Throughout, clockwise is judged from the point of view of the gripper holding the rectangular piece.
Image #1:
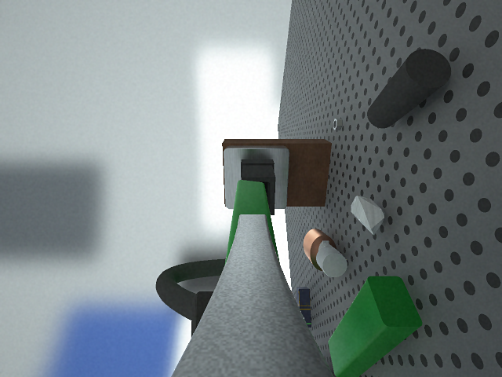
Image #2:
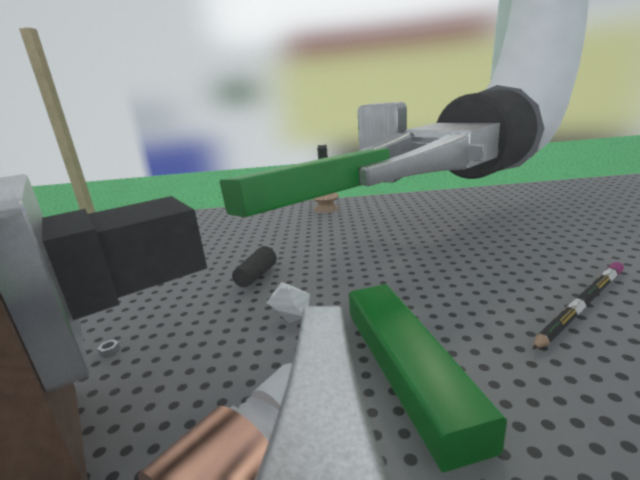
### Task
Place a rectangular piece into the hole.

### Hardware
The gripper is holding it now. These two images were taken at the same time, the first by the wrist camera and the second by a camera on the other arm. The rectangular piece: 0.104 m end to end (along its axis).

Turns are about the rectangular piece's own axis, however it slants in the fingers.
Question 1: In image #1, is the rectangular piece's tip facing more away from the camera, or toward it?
Away

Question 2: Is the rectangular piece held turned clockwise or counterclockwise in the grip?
Clockwise
